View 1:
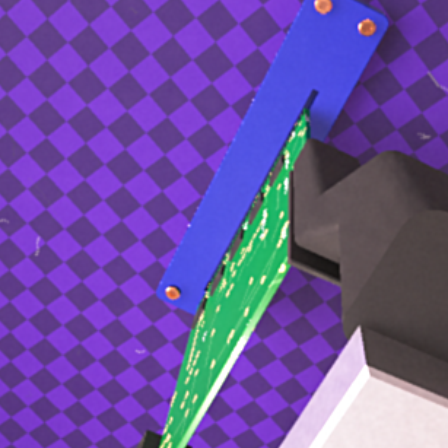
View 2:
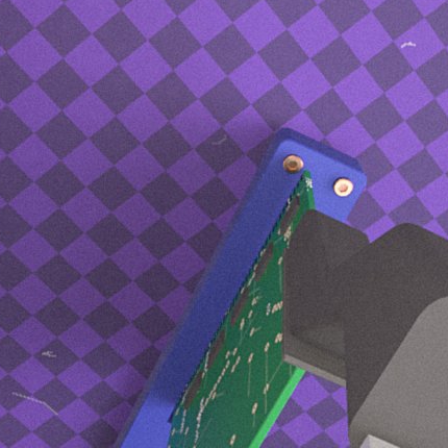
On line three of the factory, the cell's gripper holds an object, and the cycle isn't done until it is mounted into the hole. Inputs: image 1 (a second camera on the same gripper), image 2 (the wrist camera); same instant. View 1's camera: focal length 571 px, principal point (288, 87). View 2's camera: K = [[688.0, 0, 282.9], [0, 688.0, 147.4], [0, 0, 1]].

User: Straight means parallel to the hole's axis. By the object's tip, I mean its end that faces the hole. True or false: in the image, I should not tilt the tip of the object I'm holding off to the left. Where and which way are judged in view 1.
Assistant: True

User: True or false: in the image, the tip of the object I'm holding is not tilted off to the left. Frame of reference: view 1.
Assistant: False

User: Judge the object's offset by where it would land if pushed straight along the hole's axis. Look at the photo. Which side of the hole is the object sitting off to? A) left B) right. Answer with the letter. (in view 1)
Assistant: A

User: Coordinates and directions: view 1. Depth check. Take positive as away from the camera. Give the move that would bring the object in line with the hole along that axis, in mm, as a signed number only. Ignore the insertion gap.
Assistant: -6.1
